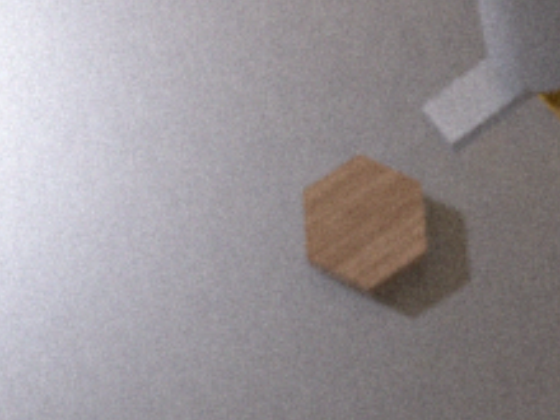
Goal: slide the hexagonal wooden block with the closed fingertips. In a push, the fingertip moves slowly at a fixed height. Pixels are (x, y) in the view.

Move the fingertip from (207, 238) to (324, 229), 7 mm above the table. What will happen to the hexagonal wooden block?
It slides along with almost no turn.
